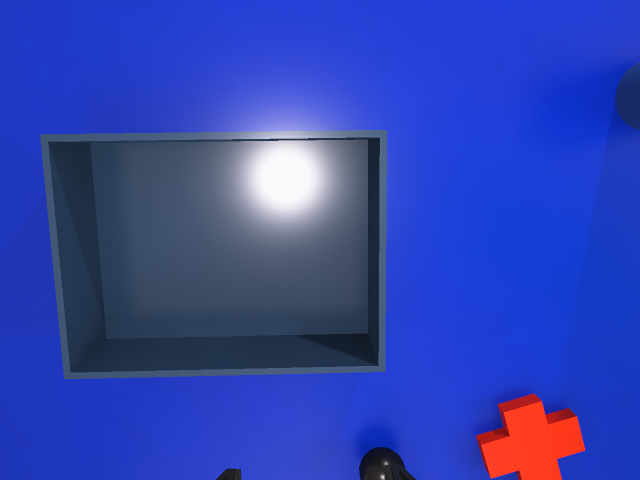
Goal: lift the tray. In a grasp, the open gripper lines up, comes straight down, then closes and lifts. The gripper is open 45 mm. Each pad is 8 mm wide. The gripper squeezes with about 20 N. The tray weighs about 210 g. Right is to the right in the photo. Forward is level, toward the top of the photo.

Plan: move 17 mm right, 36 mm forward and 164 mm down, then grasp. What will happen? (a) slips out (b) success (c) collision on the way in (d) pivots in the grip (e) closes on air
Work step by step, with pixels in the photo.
Open fingertips: (300, 261) and (374, 259)
Their height above the table: 43 mm
Way in: a finger hits the tray at (380, 259).
Answer: c
